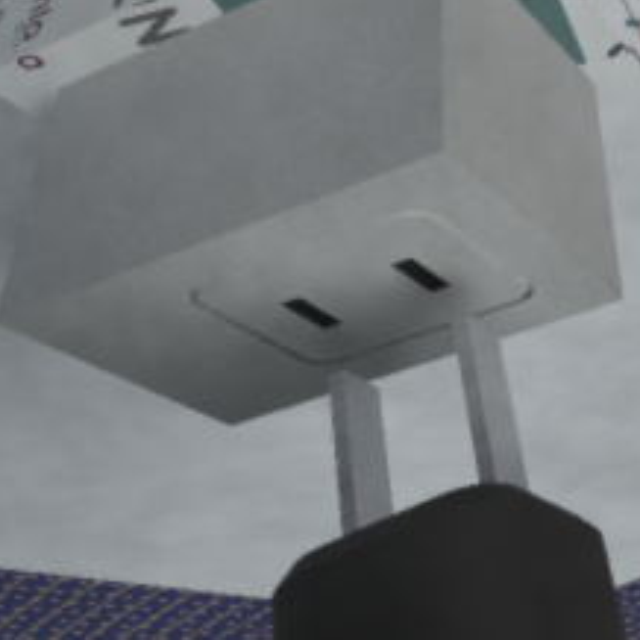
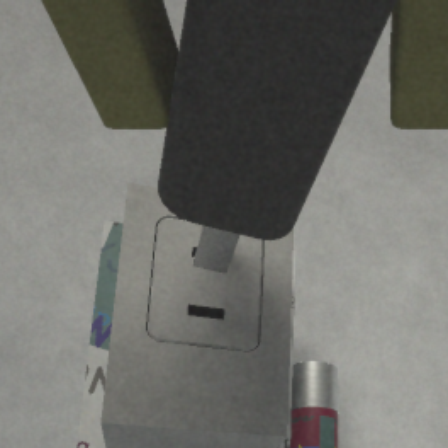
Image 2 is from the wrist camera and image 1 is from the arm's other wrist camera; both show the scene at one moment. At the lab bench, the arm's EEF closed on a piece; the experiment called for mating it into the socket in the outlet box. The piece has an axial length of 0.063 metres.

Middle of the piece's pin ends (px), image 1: (413, 350)
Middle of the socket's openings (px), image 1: (366, 294)
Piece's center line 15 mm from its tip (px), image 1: (439, 531)
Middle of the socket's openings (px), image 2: (208, 282)
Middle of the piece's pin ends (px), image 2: (213, 240)
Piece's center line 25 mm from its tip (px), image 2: (241, 146)
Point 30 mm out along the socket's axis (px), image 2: (227, 198)
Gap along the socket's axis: 0.7 cm
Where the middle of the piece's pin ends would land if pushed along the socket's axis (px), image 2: (209, 258)
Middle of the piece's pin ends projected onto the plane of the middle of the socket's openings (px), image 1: (413, 277)

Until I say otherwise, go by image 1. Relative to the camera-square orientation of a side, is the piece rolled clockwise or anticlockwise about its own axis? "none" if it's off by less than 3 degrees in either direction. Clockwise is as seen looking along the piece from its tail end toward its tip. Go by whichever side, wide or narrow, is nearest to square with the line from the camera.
Anticlockwise

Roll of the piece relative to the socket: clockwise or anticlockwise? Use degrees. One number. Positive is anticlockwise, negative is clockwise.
-3.3

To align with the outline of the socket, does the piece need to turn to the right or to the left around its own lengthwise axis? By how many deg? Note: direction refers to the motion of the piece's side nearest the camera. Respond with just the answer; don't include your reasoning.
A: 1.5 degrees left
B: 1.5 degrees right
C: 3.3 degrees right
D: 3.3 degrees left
D

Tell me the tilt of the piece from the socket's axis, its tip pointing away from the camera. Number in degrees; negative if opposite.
+1.2

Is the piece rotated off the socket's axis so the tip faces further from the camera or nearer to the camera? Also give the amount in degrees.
1.2 degrees further

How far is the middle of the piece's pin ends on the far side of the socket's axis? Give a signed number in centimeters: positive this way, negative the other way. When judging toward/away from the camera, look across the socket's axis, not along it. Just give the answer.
-0.3

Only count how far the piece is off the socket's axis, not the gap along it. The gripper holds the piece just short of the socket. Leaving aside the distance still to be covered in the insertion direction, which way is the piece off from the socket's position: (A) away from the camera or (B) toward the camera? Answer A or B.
B

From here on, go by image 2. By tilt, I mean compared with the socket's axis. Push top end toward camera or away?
toward

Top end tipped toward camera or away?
away

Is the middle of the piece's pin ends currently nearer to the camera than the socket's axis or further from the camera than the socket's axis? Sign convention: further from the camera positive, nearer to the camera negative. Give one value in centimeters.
+0.5

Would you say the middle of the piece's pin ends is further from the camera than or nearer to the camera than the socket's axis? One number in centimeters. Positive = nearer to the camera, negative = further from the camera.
-0.5
